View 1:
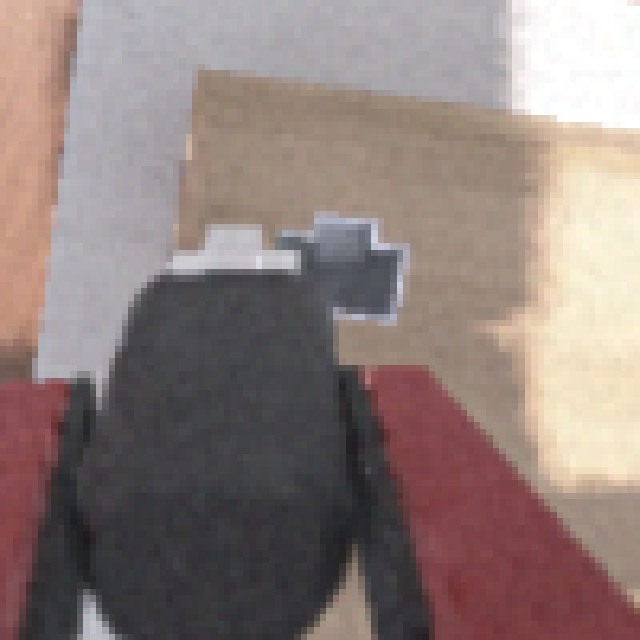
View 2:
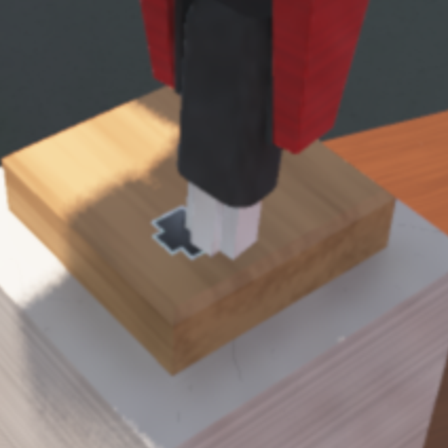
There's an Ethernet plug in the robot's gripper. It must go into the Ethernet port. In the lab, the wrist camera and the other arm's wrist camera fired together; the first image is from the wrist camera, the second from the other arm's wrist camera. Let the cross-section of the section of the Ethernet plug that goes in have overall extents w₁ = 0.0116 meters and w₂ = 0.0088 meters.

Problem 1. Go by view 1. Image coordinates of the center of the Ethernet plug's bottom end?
[237, 283]

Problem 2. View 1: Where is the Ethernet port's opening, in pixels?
[337, 277]

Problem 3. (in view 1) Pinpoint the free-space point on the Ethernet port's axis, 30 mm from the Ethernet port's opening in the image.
[373, 401]

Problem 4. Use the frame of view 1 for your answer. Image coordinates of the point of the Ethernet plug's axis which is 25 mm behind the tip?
[226, 387]

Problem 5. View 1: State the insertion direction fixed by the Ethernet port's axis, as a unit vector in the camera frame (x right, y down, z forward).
[-0.01, -0.18, 0.98]

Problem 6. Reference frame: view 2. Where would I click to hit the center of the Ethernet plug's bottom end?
[220, 234]

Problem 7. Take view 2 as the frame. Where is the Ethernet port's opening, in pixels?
[187, 231]

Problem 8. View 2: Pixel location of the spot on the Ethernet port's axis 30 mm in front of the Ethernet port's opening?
[190, 107]

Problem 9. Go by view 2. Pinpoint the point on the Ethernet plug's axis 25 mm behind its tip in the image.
[231, 132]

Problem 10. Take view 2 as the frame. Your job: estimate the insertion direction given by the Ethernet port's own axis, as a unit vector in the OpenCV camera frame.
[-0.04, 0.73, 0.68]

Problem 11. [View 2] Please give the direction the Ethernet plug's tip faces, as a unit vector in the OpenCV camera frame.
[-0.07, 0.70, 0.71]

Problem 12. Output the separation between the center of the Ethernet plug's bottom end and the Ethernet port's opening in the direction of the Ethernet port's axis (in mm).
7.2

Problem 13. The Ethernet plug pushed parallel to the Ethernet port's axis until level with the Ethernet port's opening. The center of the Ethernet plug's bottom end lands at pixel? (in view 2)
[219, 262]

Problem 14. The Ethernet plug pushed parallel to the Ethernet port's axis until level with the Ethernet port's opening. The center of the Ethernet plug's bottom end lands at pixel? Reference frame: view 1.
[235, 259]

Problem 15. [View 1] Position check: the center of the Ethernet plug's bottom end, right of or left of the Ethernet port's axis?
left

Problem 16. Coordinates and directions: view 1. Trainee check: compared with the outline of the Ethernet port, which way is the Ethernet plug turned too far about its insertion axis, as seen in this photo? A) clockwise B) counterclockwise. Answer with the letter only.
B

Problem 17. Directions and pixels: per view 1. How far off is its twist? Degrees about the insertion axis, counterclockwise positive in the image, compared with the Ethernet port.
+10

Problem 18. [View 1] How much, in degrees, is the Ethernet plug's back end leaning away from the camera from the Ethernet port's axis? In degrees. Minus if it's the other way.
-1

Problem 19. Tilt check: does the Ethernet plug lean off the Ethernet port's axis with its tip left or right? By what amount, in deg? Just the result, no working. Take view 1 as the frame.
3° right

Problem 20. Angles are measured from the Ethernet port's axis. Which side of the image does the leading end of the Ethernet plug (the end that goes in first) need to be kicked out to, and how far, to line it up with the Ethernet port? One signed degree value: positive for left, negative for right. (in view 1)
3°

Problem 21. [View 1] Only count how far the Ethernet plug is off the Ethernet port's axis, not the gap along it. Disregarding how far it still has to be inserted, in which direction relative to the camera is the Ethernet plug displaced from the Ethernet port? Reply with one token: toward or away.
toward

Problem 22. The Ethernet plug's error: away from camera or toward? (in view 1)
Toward the camera.

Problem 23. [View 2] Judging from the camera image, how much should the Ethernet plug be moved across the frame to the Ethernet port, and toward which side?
6.3 mm toward the left

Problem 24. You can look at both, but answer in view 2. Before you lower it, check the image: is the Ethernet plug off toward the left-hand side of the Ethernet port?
No
